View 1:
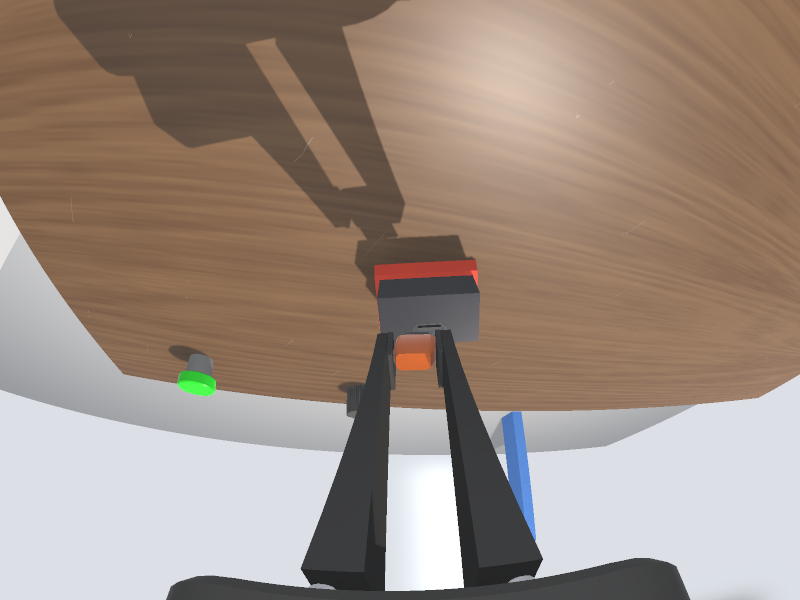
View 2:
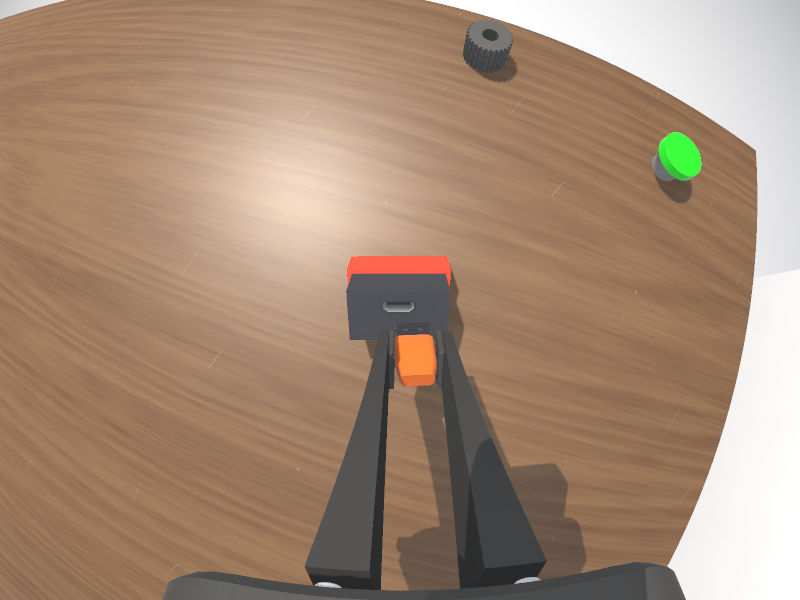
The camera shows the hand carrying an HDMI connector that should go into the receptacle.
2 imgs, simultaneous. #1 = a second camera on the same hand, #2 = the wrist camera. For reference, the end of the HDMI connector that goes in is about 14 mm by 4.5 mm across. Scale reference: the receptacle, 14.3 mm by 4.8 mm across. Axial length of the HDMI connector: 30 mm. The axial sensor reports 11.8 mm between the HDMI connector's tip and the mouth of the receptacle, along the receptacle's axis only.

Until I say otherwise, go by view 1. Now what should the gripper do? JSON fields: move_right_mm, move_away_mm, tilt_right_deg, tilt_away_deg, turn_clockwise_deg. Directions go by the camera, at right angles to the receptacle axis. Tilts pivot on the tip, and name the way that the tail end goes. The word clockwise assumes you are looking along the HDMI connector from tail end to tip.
{"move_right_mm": 5.8, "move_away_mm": 3.7, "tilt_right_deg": 3, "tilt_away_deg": 13, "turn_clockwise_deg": 0}
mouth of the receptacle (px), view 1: (429, 329)
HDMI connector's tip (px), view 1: (417, 336)
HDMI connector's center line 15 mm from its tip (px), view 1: (415, 348)
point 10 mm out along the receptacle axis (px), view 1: (430, 340)
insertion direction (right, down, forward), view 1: [0.00, -0.44, 0.90]
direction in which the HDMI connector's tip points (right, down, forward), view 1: [0.07, -0.23, 0.97]
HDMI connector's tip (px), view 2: (411, 326)
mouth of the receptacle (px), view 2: (398, 307)
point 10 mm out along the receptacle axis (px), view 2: (398, 317)
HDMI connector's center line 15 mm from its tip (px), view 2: (414, 352)
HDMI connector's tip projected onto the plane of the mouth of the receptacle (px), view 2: (411, 313)
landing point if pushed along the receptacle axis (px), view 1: (416, 323)
